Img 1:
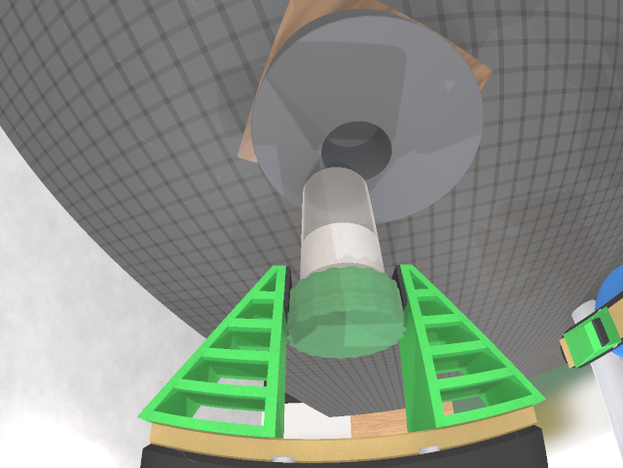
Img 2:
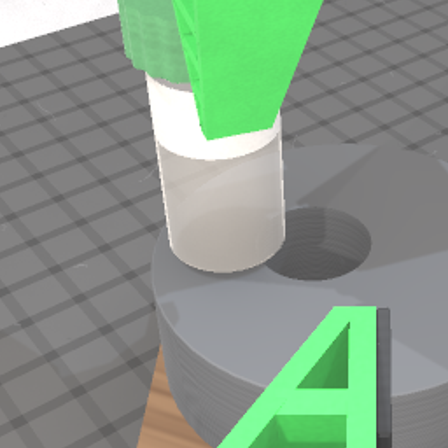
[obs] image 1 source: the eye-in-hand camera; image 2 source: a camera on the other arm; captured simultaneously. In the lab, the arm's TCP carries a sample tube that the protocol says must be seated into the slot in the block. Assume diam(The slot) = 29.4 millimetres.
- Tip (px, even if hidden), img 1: (335, 192)
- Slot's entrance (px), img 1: (357, 153)
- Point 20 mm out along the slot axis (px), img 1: (363, 182)
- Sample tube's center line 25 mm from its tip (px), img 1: (339, 233)
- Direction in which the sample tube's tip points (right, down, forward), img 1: [0.00, -0.73, 0.69]
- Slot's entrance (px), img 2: (313, 242)
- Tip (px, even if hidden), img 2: (228, 237)
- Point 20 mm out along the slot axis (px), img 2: (312, 177)
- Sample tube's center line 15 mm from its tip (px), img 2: (223, 189)
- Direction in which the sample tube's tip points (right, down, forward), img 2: [-0.02, 0.79, 0.61]
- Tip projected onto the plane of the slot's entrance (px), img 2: (228, 240)
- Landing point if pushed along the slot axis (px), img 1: (335, 190)
